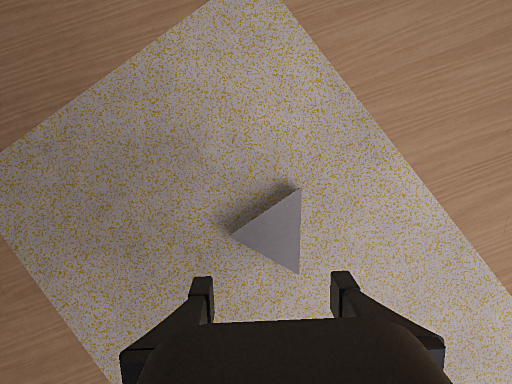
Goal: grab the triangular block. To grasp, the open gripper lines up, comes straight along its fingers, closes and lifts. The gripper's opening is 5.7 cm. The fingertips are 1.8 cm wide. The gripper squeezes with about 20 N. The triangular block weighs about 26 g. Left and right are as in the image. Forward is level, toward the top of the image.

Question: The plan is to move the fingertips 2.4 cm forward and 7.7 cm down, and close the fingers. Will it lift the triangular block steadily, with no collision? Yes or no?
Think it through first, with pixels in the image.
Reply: Open fingertips: (225, 234) and (304, 231)
Their height above the table: 1.1 cm
Way in: clear.
The fingers overlap it by 1.1 cm from their tips.
Width at the pads: 4.9 cm
Once gripped, the pads press on it head-on.
Weight: about 26 g
Center of mass: (275, 231)
The pads can hold that.
Answer: Yes

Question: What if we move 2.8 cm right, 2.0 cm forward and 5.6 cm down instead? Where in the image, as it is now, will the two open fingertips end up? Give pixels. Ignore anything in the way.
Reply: (265, 242) and (352, 238)

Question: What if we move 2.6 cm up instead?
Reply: (207, 311) and (344, 305)

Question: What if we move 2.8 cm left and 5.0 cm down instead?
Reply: (177, 275) and (268, 272)

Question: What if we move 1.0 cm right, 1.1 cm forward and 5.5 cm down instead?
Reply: (238, 256) and (326, 252)
